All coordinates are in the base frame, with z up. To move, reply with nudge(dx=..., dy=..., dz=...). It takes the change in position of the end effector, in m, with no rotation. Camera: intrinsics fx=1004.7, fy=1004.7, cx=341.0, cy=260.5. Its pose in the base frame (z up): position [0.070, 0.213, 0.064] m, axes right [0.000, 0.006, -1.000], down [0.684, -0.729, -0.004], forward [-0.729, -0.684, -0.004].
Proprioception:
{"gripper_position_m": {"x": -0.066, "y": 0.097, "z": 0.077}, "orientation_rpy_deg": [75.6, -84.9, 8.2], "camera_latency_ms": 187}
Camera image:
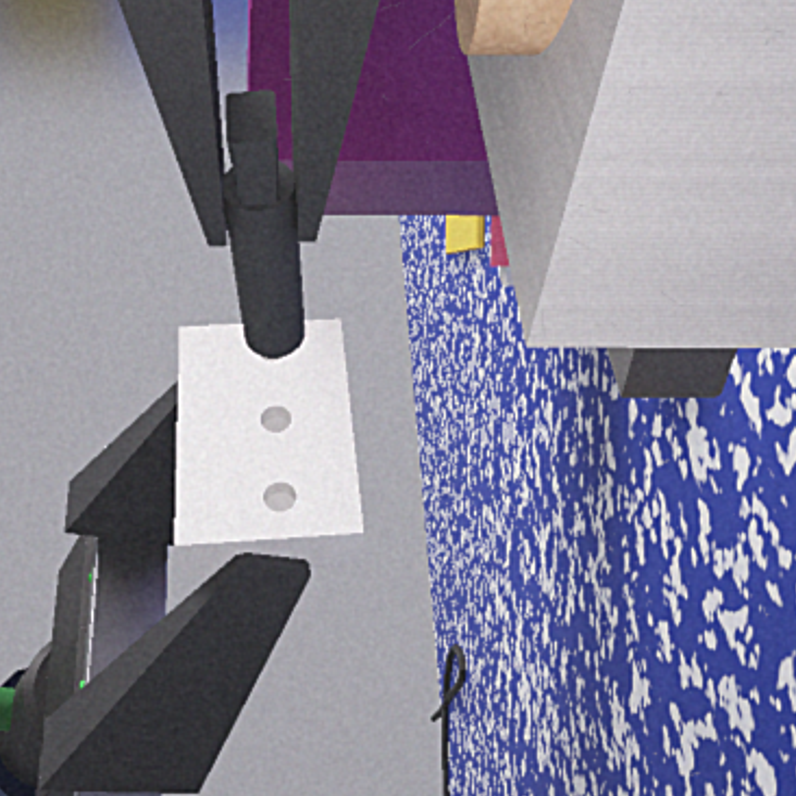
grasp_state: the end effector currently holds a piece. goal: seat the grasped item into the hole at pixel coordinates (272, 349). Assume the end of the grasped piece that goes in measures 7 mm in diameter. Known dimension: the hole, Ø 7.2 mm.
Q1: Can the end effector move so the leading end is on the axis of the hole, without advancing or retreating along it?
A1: nudge(dx=-0.020, dy=0.002, dz=0.002)
